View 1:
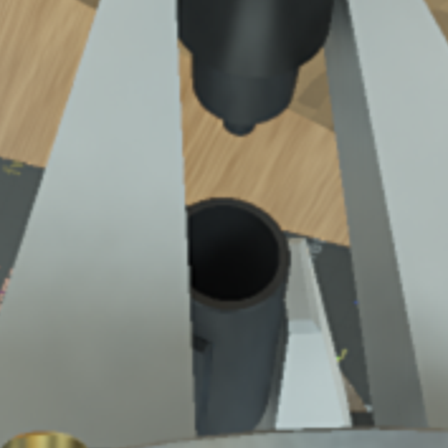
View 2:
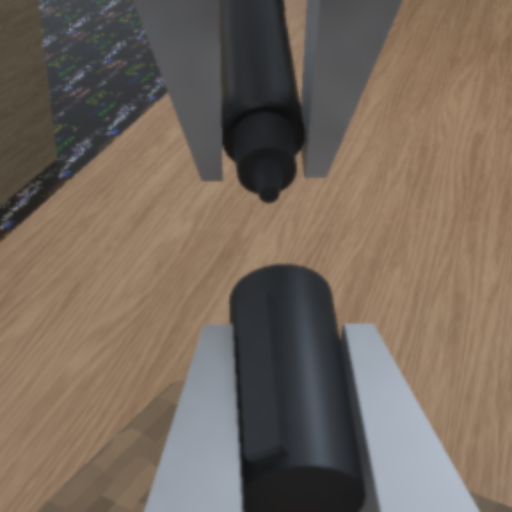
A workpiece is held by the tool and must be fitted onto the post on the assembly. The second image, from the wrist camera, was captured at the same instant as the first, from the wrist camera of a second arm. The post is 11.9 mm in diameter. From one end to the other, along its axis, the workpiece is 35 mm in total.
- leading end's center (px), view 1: (226,251)
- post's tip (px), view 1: (239,122)
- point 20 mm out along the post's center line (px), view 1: (228,226)
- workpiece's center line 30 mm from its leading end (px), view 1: (214,371)
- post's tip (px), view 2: (269,195)
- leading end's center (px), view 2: (280,300)
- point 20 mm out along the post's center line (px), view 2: (277,275)
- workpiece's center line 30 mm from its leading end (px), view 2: (298,469)
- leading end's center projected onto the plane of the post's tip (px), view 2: (269,195)
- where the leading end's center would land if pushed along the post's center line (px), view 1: (239,122)
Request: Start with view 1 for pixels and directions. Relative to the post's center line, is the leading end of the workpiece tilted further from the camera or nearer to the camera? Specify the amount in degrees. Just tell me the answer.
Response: 0°
